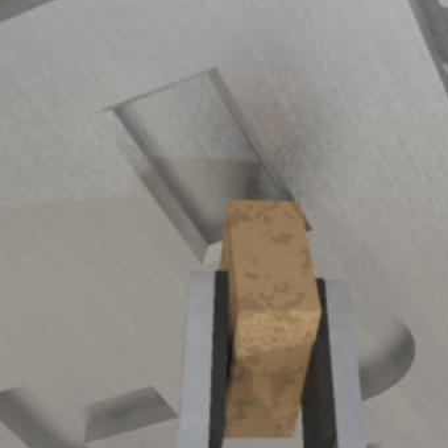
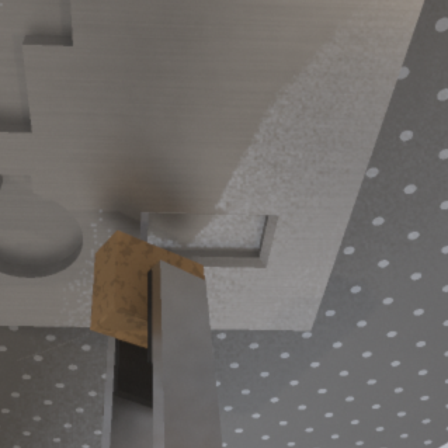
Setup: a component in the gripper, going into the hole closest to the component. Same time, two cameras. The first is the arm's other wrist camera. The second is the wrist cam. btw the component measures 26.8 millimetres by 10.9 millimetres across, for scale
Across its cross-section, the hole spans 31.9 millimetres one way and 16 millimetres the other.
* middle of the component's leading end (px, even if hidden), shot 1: (253, 263)
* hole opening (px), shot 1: (208, 174)
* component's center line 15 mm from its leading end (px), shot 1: (262, 335)
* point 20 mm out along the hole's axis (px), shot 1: (203, 271)
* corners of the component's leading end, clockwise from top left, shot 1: (230, 200), (296, 202), (274, 320), (214, 320)
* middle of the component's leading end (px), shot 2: (150, 258)
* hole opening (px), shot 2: (206, 241)
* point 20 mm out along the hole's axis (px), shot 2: (213, 299)
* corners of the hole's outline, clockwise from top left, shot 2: (148, 217), (270, 220), (260, 263), (146, 260)
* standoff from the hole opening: 6 mm
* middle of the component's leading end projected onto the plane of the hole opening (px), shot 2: (150, 241)
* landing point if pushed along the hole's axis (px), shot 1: (253, 236)
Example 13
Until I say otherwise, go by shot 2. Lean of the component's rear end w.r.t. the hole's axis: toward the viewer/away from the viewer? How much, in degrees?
6 degrees away
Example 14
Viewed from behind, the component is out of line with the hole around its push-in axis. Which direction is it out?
Clockwise
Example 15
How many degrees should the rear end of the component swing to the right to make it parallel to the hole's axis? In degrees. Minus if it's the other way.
0
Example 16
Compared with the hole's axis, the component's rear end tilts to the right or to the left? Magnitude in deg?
0 degrees
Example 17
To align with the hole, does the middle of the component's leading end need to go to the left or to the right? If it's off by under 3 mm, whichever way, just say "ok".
right
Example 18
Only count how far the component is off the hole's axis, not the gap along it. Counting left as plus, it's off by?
15 mm
